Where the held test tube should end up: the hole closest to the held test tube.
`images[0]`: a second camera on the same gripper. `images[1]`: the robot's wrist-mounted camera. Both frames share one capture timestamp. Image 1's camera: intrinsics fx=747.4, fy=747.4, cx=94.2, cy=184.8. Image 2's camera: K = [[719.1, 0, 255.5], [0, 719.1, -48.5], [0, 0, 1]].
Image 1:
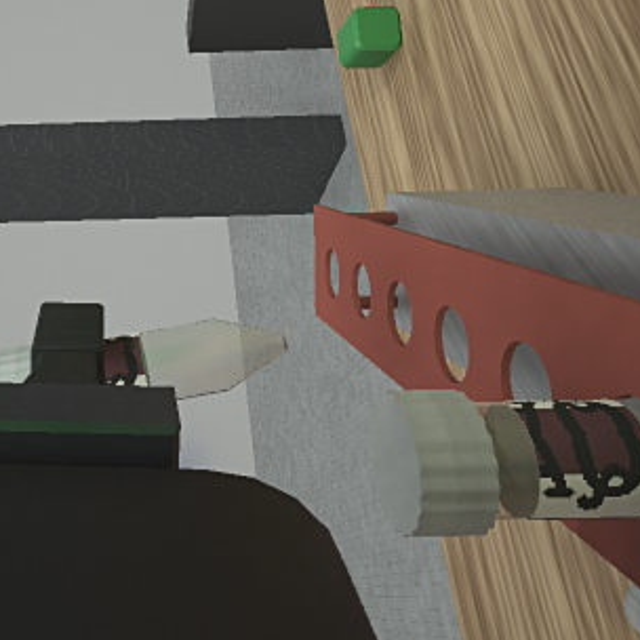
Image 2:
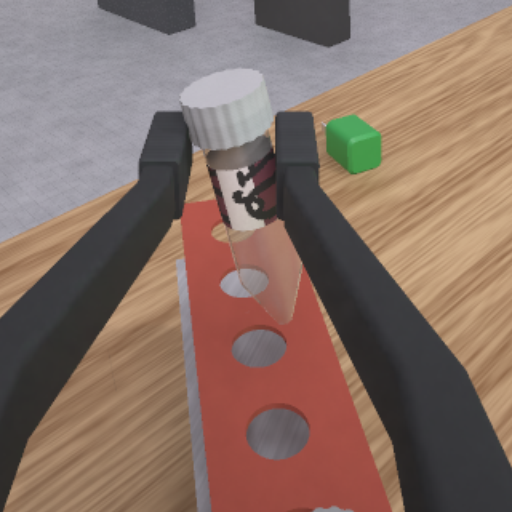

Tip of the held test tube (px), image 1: [285, 341]
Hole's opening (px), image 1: [450, 343]
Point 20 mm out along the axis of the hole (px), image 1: [362, 346]
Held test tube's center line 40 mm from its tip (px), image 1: [110, 375]
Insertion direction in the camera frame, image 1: [1.00, -0.03, -0.02]
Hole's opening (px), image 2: [277, 430]
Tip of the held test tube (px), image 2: [284, 318]
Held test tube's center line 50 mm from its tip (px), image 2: [236, 143]
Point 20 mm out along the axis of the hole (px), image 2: [273, 368]
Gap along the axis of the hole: 38.8 mm
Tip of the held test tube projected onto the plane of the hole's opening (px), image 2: [291, 443]
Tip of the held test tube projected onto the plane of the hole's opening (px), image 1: [460, 337]

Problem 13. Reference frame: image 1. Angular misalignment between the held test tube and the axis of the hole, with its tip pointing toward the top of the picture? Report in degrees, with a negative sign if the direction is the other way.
+9

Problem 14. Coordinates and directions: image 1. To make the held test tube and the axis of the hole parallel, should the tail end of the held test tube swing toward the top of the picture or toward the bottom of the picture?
Up

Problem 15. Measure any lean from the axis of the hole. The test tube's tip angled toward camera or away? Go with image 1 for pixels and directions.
toward

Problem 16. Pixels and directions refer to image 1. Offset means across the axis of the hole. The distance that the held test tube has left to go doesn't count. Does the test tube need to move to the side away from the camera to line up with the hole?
Yes

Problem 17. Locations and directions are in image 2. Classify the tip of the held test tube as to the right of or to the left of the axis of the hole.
Right

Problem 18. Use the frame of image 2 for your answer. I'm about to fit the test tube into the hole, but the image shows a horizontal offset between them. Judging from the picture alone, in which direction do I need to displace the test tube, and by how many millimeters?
Left, 3.4 mm.
